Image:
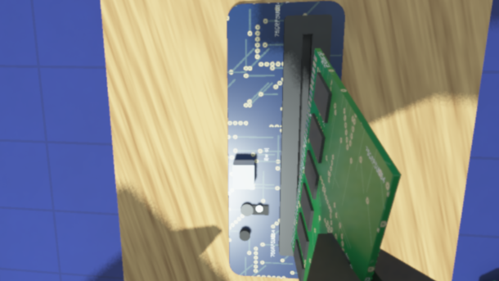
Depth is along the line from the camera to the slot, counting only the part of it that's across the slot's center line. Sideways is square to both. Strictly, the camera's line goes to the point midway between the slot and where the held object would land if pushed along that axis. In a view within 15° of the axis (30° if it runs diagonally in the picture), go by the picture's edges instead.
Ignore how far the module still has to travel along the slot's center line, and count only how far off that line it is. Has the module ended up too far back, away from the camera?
Yes

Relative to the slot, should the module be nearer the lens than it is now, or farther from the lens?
Nearer

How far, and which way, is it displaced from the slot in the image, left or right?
2 mm left

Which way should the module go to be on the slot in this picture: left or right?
right

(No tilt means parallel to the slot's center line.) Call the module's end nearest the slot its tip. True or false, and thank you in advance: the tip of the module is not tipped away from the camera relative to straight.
True

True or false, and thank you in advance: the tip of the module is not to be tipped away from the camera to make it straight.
False
